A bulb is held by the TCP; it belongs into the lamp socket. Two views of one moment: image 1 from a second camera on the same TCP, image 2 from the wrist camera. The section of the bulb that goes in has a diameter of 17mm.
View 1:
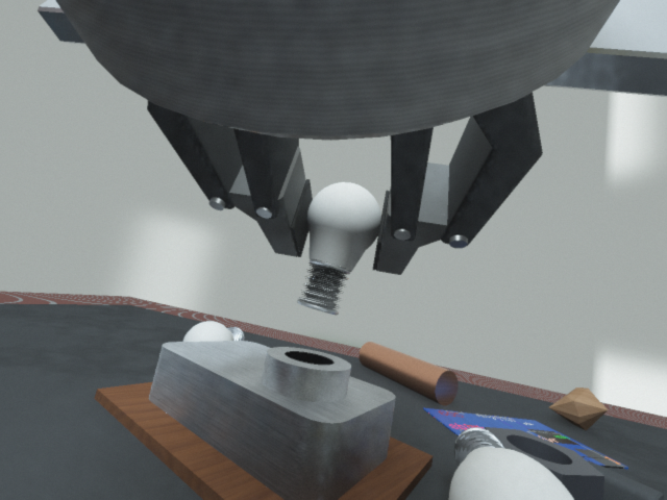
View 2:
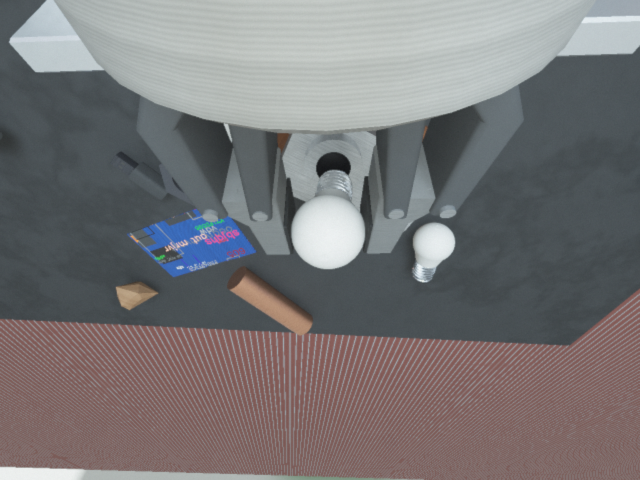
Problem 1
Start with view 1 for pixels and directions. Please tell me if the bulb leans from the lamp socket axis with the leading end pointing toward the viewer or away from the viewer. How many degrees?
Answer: away, 1°
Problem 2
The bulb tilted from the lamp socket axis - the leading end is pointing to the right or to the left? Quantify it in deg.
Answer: left, 6°
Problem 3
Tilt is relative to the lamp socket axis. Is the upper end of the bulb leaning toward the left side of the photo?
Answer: No
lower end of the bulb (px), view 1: [317, 308]
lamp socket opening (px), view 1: [309, 357]
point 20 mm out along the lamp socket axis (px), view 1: [319, 303]
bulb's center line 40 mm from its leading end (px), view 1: [347, 209]
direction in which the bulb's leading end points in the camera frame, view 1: [-0.29, 0.95, -0.13]
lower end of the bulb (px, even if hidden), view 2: [335, 185]
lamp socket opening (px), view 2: [333, 168]
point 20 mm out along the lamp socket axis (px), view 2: [334, 188]
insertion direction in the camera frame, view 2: [0.01, -0.66, 0.75]
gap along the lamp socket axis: 17.8 mm
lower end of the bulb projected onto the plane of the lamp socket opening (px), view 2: [334, 167]
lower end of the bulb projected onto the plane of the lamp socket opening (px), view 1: [307, 357]
